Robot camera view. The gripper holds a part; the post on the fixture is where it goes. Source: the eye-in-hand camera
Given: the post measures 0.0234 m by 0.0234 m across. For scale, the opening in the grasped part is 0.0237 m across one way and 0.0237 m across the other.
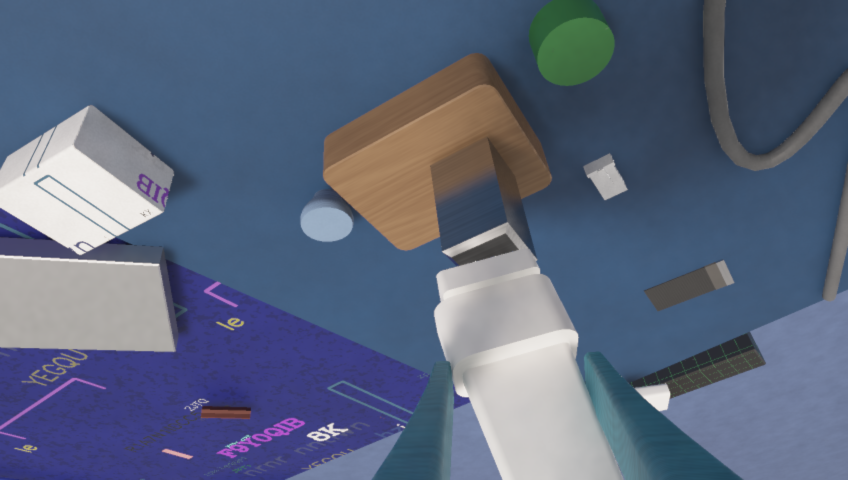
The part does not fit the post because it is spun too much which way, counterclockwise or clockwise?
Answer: clockwise
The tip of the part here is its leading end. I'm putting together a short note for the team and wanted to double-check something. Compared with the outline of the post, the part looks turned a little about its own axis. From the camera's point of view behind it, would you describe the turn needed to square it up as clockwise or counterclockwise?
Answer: Counterclockwise
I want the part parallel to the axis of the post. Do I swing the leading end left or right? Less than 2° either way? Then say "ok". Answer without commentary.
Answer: Right
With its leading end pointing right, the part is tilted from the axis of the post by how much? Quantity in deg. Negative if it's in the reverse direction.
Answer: -9
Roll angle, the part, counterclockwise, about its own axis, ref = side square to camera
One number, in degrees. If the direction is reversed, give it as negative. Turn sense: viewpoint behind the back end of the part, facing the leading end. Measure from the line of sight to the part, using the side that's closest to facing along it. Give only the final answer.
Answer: -11
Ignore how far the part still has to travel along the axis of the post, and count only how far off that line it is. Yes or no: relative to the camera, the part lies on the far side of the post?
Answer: Yes
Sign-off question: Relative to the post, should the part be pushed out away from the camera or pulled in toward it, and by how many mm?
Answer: In toward the camera, 2.7 mm
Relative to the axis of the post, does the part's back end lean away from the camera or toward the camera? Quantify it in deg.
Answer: 2° toward
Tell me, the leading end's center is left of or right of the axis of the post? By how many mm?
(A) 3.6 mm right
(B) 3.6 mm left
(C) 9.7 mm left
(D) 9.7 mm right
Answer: B
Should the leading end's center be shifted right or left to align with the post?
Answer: Right
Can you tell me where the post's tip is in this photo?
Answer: [491, 260]
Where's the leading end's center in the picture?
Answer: [485, 289]
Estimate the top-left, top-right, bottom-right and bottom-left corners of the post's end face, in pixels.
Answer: [451, 257], [505, 233], [530, 264], [478, 285]
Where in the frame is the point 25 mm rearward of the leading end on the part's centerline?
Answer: [511, 353]
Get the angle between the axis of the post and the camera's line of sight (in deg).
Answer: 53
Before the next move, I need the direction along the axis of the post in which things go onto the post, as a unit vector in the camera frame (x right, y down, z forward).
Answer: [-0.09, -0.76, 0.65]
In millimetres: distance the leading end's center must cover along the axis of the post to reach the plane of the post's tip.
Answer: 8.7 mm
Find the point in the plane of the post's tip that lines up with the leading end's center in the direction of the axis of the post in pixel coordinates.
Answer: [481, 267]
